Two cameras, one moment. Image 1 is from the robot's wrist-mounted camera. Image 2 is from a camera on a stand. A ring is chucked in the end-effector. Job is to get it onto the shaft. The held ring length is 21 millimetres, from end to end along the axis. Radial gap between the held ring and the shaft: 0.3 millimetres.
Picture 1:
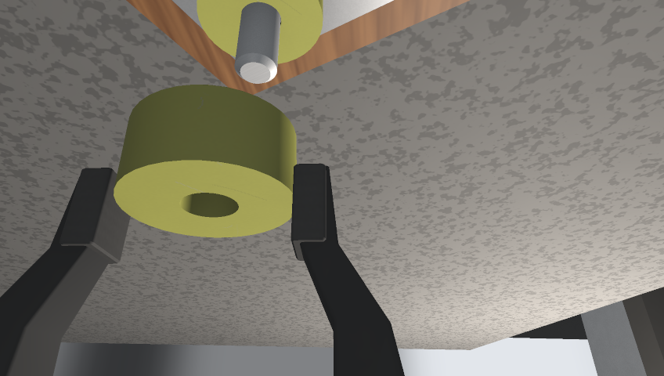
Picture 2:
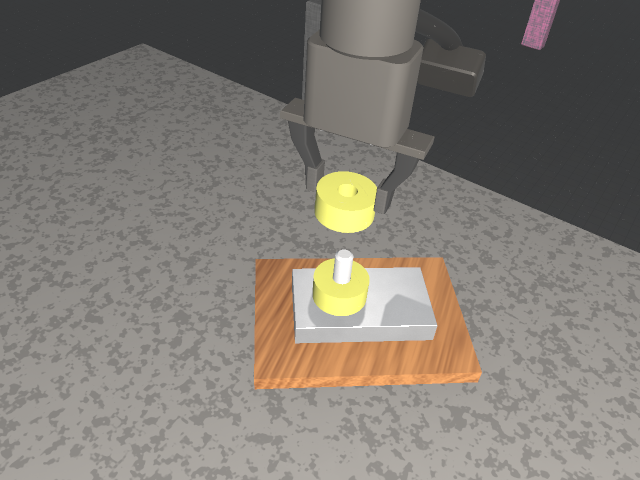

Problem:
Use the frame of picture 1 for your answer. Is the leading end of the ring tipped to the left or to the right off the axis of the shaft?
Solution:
Left
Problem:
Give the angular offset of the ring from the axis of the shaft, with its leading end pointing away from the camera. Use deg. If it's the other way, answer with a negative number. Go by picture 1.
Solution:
0
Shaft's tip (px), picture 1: (255, 73)
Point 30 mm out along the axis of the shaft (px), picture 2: (348, 223)
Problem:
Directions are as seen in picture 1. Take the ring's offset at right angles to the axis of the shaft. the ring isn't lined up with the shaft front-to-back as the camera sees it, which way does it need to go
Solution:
back, away from the camera
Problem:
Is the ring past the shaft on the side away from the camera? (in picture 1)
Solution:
No
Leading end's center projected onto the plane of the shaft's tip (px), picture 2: (340, 244)
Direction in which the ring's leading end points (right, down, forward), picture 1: [-0.05, -0.88, 0.46]
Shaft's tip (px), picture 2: (344, 254)
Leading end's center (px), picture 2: (344, 212)
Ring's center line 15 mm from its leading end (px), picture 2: (346, 196)
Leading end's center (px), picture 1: (216, 138)
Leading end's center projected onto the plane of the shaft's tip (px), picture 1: (228, 54)
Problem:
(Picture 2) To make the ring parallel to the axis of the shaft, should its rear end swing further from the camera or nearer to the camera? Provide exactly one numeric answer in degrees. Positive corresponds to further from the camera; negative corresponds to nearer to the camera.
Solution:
1
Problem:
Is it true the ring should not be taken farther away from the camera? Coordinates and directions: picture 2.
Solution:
Yes
